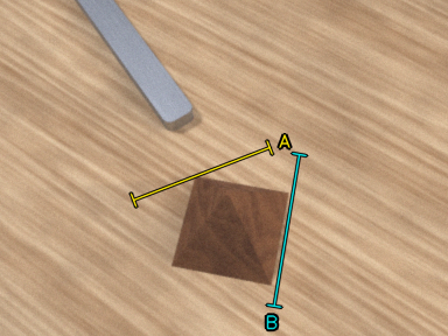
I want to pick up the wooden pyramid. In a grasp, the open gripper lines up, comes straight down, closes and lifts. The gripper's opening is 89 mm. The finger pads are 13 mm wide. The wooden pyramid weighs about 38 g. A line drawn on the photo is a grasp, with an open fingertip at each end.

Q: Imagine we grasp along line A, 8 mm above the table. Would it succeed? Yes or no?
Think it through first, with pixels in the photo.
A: Open fingertips: [133, 200] and [269, 147]
Way in: clear.
The fingers overlap it by 5 mm from their tips.
They meet a corner or a slope.
That's too steep for friction to hold.
Answer: No
